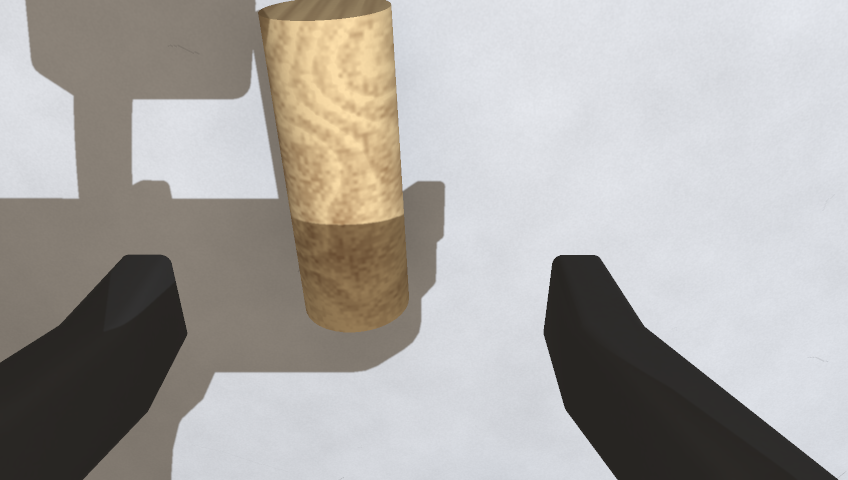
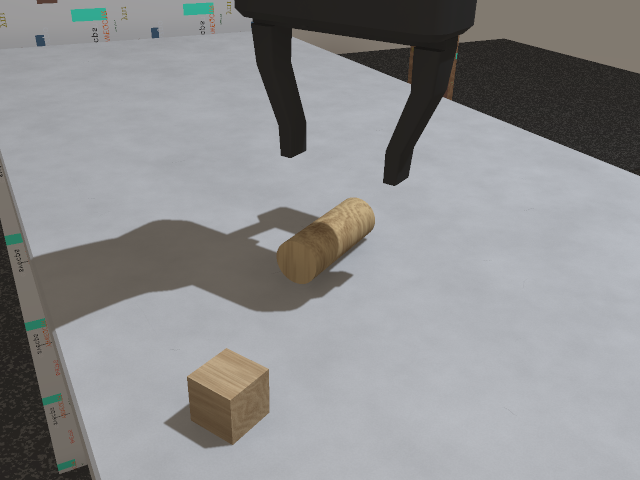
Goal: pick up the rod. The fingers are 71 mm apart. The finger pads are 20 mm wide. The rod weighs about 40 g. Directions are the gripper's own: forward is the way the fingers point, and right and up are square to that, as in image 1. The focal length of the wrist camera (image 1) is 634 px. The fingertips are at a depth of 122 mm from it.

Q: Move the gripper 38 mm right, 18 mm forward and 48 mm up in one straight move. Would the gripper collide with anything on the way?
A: No.

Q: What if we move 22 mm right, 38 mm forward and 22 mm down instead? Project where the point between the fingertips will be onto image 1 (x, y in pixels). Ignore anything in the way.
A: (463, 283)
